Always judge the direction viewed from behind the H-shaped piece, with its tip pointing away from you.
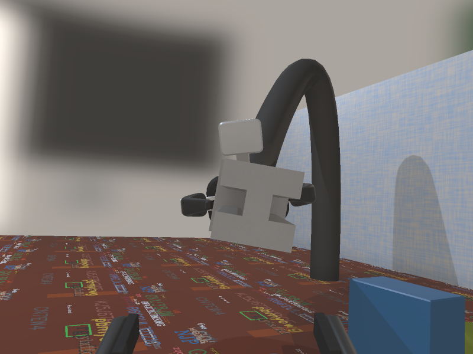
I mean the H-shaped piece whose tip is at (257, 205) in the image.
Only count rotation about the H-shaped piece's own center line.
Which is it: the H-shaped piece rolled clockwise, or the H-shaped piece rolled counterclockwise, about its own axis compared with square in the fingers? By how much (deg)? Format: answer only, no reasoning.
16.0° counterclockwise

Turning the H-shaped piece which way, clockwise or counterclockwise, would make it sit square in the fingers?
Clockwise
